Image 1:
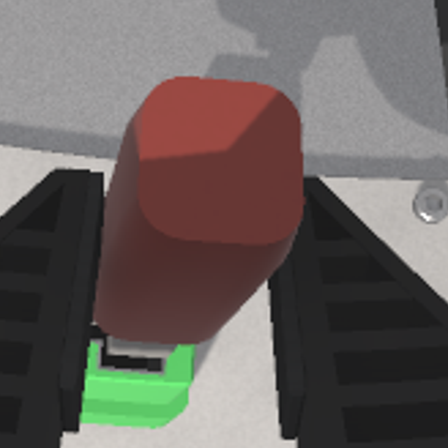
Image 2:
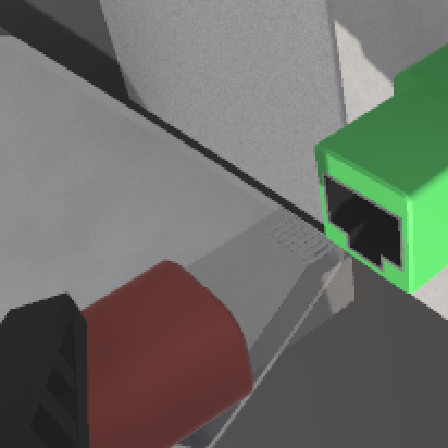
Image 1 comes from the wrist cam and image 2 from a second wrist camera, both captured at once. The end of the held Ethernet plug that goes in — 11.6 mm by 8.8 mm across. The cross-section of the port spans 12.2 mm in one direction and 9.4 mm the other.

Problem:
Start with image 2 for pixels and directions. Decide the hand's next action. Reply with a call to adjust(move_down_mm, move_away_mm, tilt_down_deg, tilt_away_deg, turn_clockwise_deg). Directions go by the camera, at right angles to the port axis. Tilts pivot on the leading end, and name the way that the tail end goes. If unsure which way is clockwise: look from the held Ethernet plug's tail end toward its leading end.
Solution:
adjust(-0.1, -0.1, 0, 0, 0)
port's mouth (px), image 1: [134, 321]
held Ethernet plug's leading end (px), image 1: [139, 309]
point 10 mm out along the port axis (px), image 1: [144, 302]
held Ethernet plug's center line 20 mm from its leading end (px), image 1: [166, 261]
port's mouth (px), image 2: [362, 220]
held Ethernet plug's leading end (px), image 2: [319, 251]
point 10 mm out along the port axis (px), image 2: [296, 265]
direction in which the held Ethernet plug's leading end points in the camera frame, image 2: [0.84, -0.48, 0.25]
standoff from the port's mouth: 6.7 mm
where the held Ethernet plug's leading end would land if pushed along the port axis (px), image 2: [362, 221]
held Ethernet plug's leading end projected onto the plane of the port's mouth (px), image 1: [132, 321]
